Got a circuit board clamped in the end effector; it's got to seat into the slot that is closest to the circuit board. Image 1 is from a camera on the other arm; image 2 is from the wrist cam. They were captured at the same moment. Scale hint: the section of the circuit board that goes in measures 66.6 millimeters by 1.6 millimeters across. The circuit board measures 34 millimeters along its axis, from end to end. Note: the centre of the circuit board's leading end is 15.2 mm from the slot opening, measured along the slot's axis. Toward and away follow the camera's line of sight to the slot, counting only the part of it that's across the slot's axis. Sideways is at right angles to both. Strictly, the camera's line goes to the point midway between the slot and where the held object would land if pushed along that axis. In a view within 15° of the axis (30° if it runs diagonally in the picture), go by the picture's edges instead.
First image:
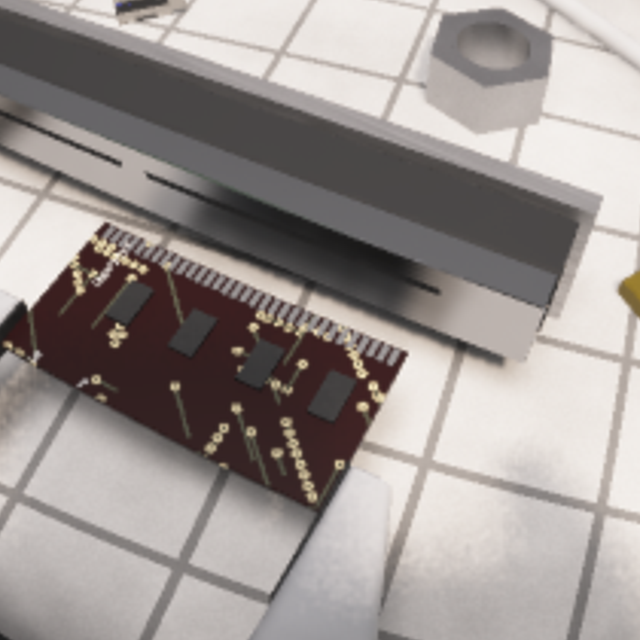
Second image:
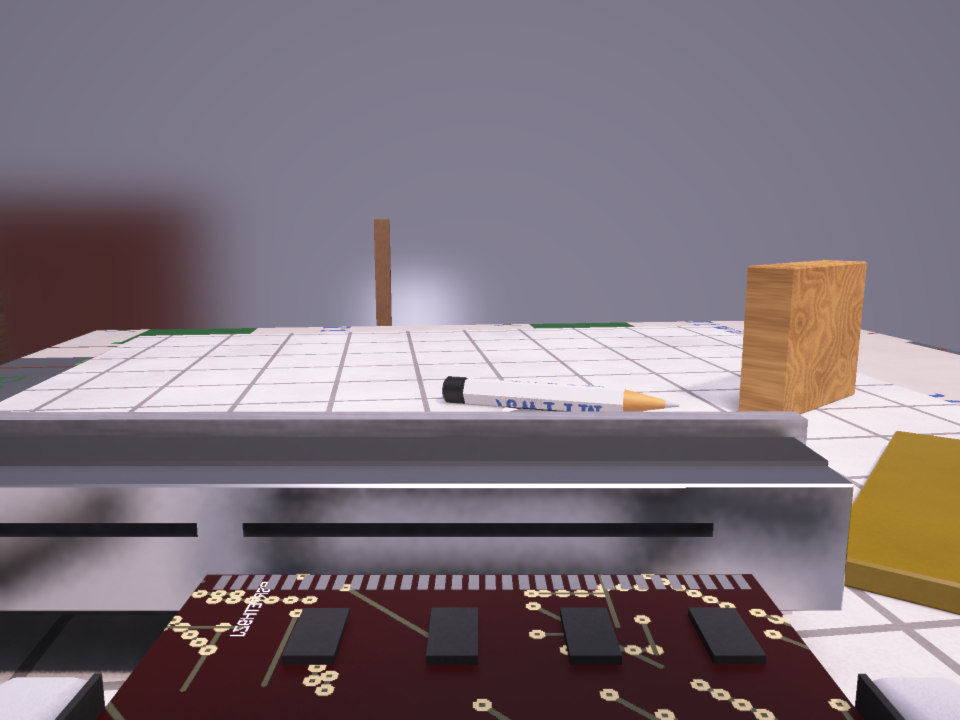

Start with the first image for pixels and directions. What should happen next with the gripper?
It's lined up and straight, so slide it straight in.
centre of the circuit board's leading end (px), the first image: (246, 286)
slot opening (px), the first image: (283, 231)
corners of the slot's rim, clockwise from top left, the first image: (148, 172), (437, 288), (436, 294), (149, 179)
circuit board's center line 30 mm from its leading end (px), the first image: (160, 408)
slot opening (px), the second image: (478, 530)
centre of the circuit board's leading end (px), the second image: (479, 579)
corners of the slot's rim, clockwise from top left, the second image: (247, 523), (708, 522), (707, 536), (248, 537)
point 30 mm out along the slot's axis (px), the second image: (477, 647)
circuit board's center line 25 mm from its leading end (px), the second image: (479, 711)
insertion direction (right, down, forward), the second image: [0.00, -0.18, 0.98]
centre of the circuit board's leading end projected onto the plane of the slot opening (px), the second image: (479, 529)
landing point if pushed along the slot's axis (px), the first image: (284, 231)
